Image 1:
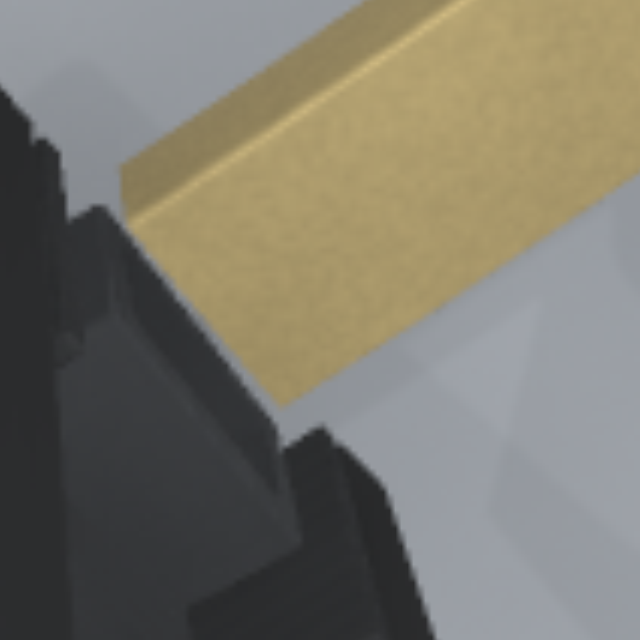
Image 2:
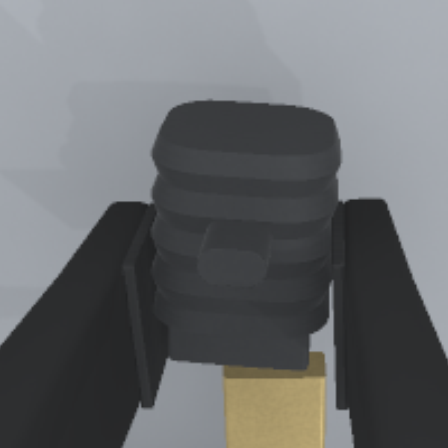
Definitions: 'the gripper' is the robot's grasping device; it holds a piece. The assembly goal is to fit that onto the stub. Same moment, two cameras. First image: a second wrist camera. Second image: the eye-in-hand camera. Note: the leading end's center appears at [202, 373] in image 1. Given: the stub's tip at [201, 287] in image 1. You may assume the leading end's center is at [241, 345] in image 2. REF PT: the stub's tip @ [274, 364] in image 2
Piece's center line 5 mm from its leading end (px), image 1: [126, 417]
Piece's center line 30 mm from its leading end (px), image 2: [248, 153]
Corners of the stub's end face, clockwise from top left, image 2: [224, 351], [324, 351], [326, 377], [222, 378]
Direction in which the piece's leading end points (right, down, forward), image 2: [-0.07, 0.97, 0.24]
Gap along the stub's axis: 3 mm
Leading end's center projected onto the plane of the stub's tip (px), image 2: [241, 363]
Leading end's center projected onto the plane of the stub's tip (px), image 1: [250, 343]

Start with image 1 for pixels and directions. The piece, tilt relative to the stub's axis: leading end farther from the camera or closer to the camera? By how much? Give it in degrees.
Farther, 1°

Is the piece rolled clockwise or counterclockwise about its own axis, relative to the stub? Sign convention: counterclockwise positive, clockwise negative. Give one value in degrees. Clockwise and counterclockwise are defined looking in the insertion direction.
-3

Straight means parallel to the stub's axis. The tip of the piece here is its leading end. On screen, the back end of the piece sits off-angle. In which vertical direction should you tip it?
Down

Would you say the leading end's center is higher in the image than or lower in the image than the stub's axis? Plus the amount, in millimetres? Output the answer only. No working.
Lower, 4 mm

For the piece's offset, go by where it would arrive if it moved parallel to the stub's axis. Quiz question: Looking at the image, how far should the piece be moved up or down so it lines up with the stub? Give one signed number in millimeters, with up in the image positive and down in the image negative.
+4 mm

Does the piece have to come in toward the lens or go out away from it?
in

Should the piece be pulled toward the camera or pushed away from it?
pulled

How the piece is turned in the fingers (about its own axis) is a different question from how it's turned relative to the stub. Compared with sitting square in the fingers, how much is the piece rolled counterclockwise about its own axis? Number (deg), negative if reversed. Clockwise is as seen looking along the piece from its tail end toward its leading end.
0
